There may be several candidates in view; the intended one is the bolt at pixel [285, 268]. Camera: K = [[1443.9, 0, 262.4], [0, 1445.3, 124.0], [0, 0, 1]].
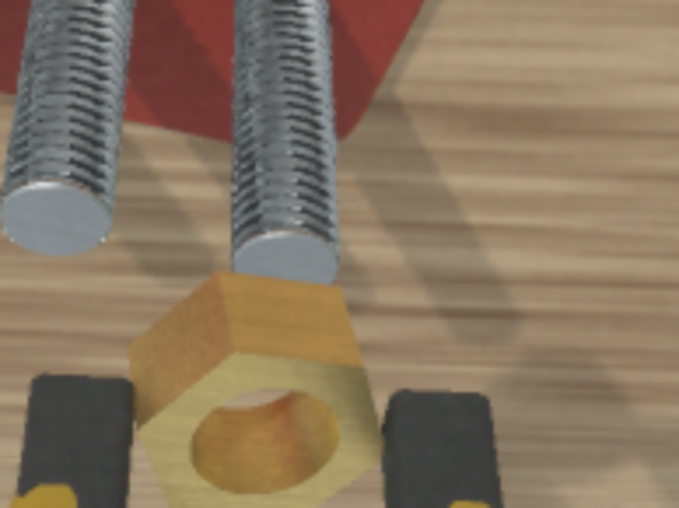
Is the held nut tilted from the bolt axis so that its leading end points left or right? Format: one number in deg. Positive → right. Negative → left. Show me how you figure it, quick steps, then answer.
Leading end at (247, 357)
10 mm back along its center line: (265, 441)
If it were straight, that would be at (246, 456)
The difference has a component of 18.6 px right
At about 11.9 px/mm, that's 18.6 / 11.9 = 1.6 mm
Its back end leans asin(1.6 / 10) = 9° that way, so its leading end points left
=> -9

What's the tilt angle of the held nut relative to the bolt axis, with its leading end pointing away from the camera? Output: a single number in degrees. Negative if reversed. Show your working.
If it were straight, the held nut would be seen about 55° from end-on
It's seen about 45° from end-on
Its back end leans 55 - 45 = 10° toward the camera, so its leading end points away from the camera
=> +10

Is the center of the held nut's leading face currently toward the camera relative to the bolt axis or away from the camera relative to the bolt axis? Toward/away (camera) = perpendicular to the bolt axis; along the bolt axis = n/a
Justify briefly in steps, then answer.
Leading end at (247, 357), bolt at (285, 268)
Gap along the axis ≈ 19.9 mm
Pushed straight on, it lands at (249, 189)
Its miss has a component of 79.8 px toward the camera
Scale that way ≈ 6.27 px/mm
Offset = 79.8 / 6.27 = 12.7 mm
=> toward
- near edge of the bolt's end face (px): (285, 234)
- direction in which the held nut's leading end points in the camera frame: [-0.16, -0.57, 0.81]
